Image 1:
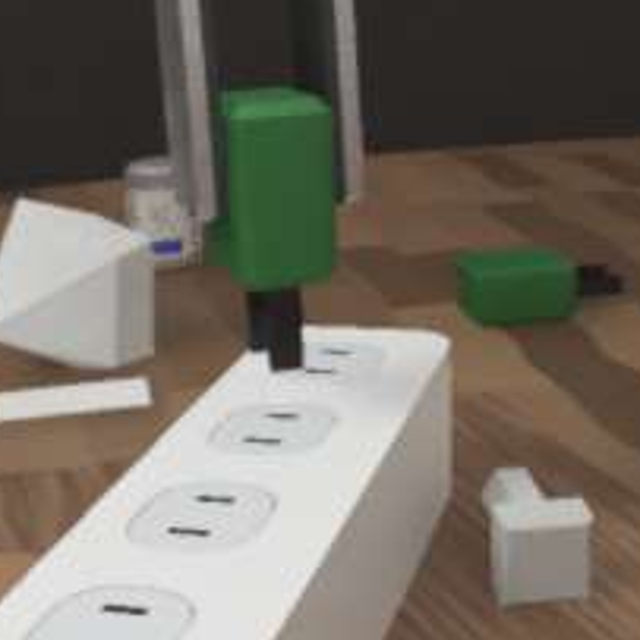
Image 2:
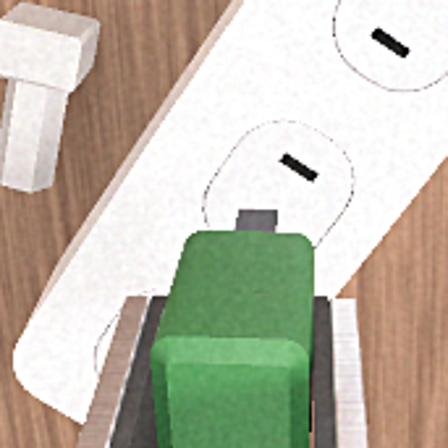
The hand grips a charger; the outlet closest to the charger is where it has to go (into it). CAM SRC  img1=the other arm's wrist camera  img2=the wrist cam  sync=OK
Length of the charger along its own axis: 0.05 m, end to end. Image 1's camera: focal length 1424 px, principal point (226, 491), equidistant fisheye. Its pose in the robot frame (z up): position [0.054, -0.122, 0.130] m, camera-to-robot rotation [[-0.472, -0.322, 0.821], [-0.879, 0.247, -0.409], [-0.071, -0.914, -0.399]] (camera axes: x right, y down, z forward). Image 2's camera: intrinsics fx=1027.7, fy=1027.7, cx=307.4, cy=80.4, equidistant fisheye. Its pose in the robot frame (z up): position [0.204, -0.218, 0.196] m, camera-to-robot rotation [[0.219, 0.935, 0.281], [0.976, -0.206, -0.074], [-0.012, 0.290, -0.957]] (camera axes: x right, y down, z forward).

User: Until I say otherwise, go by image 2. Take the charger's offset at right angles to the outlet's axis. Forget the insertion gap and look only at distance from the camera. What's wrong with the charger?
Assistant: Too far from the camera.
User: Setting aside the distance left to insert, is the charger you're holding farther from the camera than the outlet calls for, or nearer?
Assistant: Farther
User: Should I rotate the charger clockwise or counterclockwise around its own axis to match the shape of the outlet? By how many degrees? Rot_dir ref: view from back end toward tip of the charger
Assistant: Clockwise, 34°
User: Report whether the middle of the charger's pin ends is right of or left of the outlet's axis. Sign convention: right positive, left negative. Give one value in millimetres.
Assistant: -2.1
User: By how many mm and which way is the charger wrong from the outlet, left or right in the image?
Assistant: 2.1 mm left
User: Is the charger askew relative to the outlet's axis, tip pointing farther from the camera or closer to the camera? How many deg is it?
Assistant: Closer, 1°
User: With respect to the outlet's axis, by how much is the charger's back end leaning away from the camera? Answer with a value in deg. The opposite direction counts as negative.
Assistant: 1
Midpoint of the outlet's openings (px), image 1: (273, 428)
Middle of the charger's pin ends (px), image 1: (276, 360)
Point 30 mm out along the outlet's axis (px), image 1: (263, 272)
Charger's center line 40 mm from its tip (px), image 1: (265, 148)
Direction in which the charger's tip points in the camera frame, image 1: [0.06, 0.92, 0.39]
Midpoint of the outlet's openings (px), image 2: (277, 196)
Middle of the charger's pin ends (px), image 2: (259, 247)
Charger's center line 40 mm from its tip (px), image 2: (237, 387)
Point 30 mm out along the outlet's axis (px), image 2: (269, 278)
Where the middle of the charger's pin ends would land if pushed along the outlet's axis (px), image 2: (262, 218)
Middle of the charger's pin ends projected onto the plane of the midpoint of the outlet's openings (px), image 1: (279, 418)
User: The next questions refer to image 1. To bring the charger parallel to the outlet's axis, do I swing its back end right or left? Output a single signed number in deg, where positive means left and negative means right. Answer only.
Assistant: 1
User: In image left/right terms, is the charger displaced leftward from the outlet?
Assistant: No
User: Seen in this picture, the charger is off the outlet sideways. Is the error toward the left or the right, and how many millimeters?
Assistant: Toward the right, 1.4 mm
